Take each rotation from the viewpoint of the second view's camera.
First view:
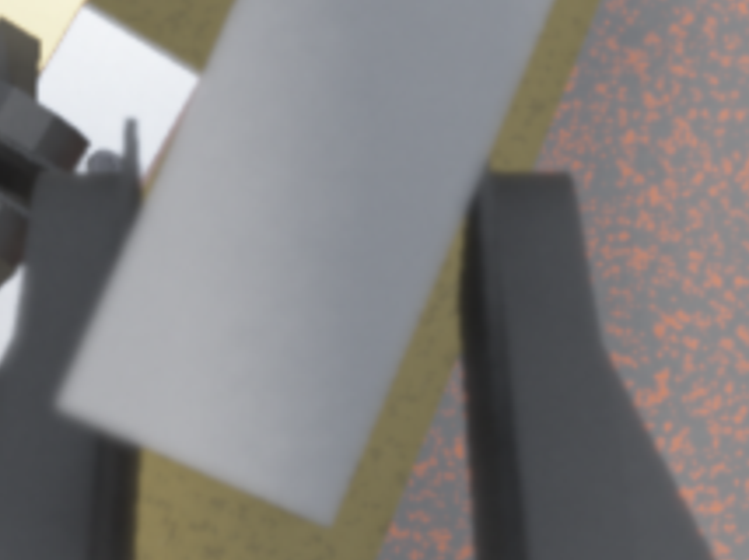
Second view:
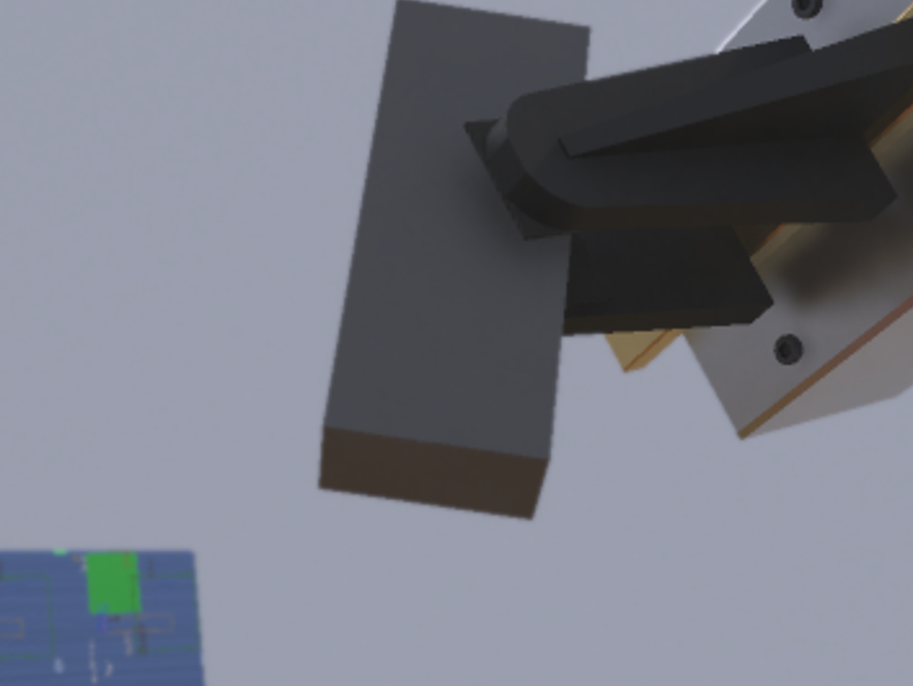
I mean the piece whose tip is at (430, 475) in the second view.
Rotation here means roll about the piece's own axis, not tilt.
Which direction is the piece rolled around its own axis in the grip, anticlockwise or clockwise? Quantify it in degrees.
24° anticlockwise
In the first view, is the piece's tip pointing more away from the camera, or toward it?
away
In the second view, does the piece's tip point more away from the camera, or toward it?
toward
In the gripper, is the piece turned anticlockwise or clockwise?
anticlockwise
